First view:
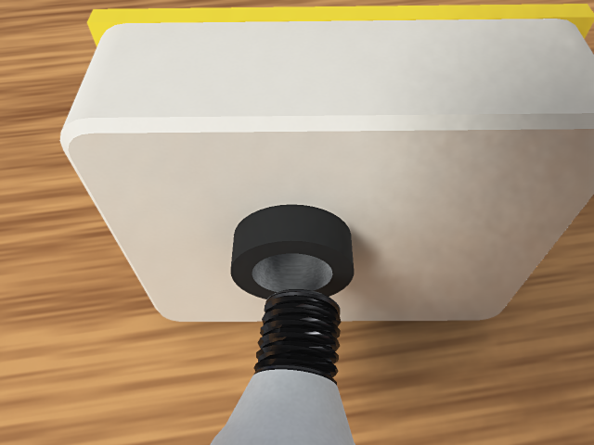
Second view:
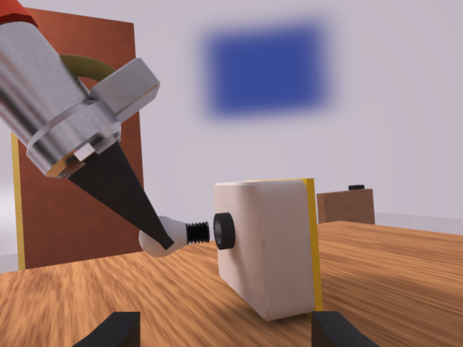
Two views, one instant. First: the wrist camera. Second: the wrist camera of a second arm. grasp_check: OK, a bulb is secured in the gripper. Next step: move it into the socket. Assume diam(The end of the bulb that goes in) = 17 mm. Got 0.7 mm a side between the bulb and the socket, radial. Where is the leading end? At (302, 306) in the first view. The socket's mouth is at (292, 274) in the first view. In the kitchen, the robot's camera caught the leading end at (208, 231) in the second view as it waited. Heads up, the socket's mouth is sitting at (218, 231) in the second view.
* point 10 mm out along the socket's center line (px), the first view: (292, 315)
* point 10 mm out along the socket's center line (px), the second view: (205, 233)
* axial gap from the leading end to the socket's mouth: 8.4 mm

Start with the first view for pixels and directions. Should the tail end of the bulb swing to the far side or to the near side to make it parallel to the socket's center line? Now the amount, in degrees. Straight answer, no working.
0°

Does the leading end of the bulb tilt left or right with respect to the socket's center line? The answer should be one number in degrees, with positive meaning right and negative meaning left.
6

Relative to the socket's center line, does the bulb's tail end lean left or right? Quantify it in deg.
6° left

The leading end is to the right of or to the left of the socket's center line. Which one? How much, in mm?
2.4 mm right

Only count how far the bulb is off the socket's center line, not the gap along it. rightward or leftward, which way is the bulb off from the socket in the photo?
rightward
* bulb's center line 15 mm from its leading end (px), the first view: (295, 374)
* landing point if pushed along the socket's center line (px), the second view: (218, 230)

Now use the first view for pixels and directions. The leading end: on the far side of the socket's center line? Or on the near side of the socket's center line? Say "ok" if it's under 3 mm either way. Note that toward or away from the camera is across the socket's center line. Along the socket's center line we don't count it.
ok

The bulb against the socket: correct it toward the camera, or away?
away
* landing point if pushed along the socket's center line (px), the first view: (302, 272)
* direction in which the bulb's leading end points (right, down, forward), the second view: [0.98, -0.06, 0.21]
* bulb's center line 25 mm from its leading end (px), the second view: (175, 235)
